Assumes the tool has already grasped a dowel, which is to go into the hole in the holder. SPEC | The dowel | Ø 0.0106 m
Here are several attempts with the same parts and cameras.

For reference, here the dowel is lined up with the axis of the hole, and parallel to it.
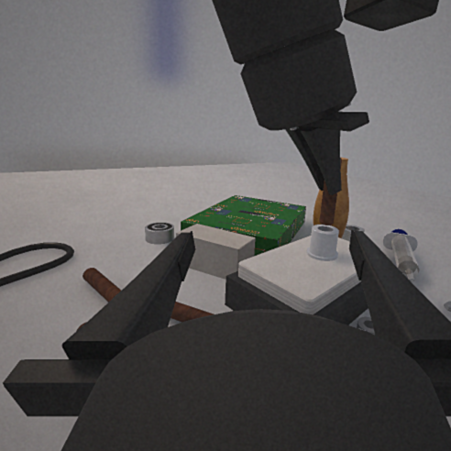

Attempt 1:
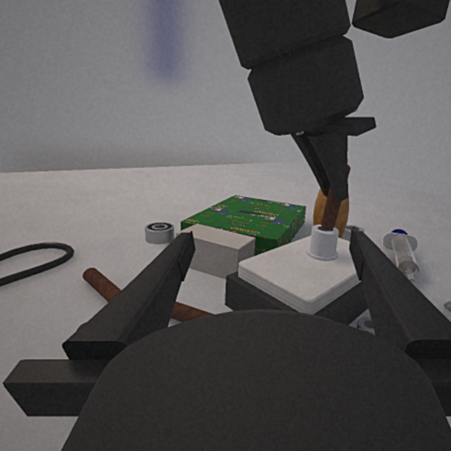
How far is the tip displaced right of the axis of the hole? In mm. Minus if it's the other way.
1.0

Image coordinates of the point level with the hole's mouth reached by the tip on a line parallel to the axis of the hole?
(326, 227)

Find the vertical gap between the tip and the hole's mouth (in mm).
1.1 mm

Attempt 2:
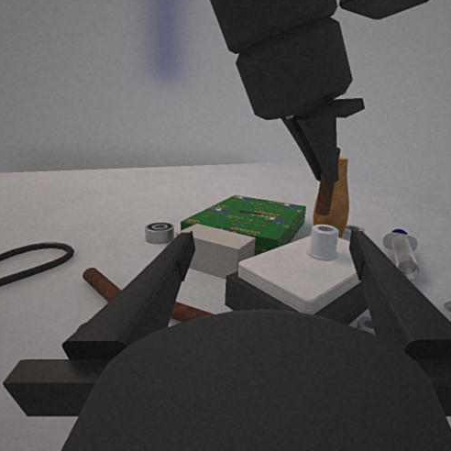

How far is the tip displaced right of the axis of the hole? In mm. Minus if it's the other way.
-4.0

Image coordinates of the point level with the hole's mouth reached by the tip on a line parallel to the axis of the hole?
(320, 227)

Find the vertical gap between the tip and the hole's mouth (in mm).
11.0 mm

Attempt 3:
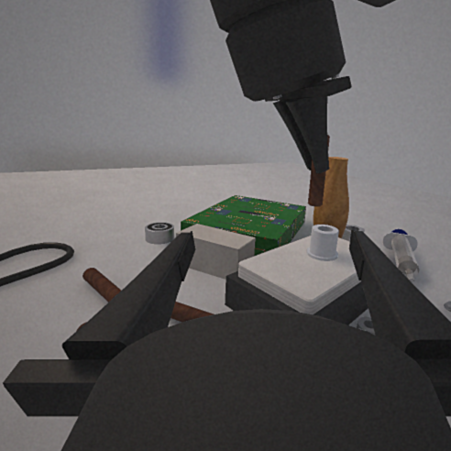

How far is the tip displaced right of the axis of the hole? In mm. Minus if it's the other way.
-9.7

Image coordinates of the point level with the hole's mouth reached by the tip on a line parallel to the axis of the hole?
(312, 230)

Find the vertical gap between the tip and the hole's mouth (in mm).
19.3 mm

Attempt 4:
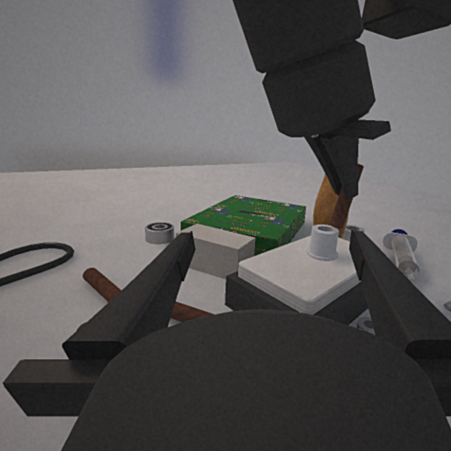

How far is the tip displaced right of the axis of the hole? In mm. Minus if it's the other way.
7.6

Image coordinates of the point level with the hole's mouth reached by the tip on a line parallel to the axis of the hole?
(335, 228)

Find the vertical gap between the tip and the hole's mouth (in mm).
1.2 mm

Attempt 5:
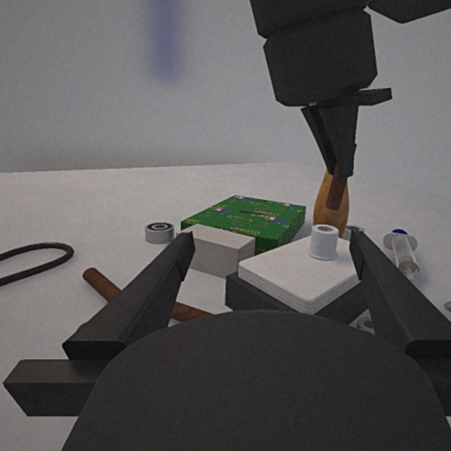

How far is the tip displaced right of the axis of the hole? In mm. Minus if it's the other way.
2.7

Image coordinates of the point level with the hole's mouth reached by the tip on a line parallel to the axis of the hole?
(329, 228)

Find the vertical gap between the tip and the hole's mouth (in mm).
15.8 mm

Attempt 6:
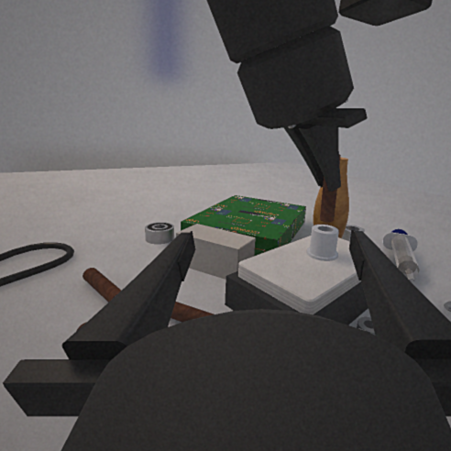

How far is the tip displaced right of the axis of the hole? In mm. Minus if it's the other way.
0.1

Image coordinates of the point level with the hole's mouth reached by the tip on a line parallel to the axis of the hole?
(325, 228)

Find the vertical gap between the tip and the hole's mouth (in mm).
6.5 mm

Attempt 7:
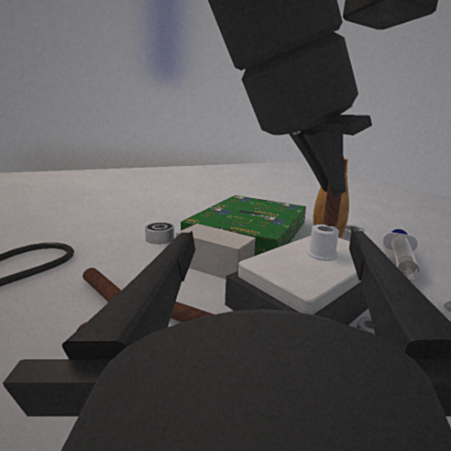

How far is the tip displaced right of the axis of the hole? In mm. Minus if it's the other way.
2.8

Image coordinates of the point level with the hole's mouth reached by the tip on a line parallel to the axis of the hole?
(329, 228)

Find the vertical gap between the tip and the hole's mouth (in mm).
3.3 mm
